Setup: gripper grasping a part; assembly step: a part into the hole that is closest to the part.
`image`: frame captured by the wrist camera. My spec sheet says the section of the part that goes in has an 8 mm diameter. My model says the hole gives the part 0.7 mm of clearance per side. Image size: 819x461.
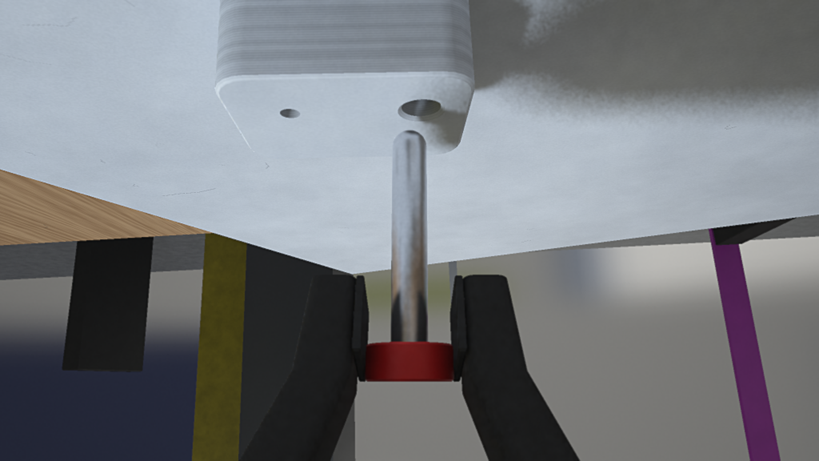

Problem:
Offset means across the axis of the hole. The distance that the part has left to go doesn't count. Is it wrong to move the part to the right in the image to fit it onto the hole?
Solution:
No
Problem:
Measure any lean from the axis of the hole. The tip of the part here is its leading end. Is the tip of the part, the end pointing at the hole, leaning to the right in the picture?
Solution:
Yes
